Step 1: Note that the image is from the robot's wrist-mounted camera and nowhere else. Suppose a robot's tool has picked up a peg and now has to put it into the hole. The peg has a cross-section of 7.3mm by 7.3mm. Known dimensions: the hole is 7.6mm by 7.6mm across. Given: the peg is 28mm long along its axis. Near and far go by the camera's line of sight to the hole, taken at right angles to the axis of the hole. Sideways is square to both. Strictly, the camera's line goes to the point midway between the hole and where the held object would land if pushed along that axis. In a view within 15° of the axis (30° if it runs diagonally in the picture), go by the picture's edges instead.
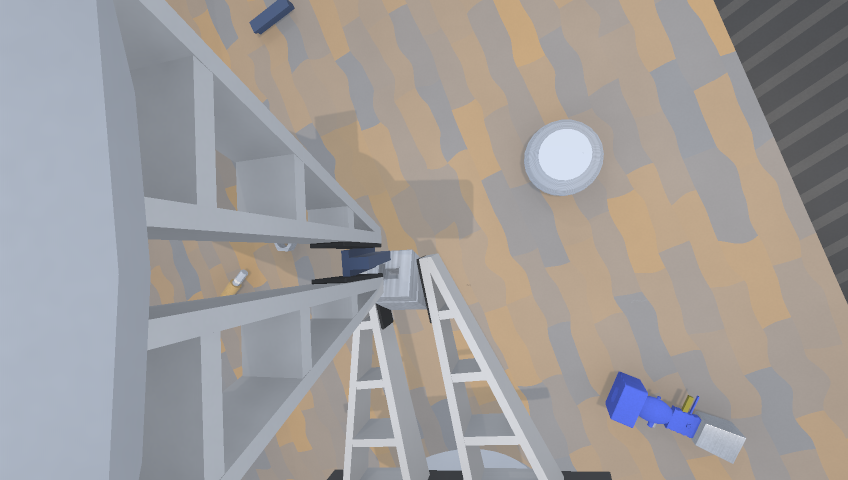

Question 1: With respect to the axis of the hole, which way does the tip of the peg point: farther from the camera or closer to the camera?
farther
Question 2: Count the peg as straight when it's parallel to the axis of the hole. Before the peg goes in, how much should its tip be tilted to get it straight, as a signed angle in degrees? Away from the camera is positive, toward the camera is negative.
-23°
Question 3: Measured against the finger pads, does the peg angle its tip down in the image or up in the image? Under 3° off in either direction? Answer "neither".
up
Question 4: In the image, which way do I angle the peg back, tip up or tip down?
Tip down
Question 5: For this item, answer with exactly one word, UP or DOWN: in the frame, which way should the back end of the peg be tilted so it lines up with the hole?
UP
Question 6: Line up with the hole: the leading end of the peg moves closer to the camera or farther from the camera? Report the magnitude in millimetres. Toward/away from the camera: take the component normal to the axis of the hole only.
closer, 3.0 mm
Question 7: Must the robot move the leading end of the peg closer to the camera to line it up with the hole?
yes
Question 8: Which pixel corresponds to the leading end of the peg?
(379,256)
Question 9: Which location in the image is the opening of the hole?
(387,273)
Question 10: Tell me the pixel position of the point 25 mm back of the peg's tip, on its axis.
(358,262)
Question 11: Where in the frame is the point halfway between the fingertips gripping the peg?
(367,260)
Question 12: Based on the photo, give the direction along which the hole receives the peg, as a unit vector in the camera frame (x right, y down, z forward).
[0.32, 0.35, 0.88]
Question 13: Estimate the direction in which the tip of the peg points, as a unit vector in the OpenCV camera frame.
[0.12, -0.03, 0.99]
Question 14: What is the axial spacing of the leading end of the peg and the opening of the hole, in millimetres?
5.8 mm
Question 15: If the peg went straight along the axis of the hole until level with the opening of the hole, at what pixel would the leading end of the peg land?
(386,261)
